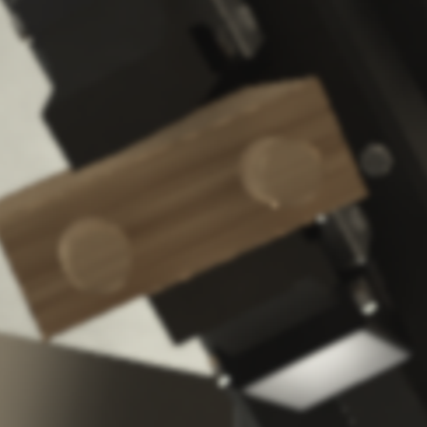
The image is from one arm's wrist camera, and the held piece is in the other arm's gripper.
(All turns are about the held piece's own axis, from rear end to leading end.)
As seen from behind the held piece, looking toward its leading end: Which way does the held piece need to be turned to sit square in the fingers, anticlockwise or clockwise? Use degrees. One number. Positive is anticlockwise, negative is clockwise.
-6.0
